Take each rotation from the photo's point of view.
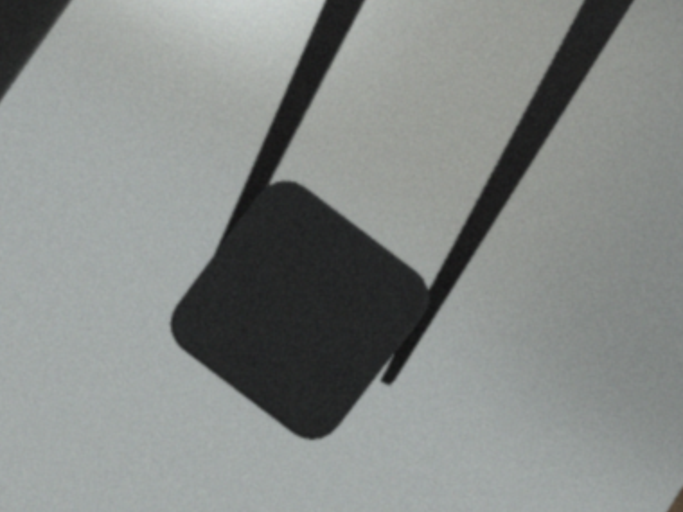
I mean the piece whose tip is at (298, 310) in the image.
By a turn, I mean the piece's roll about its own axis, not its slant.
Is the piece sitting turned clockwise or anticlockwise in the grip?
Clockwise
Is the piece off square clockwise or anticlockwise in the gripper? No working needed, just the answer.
Clockwise
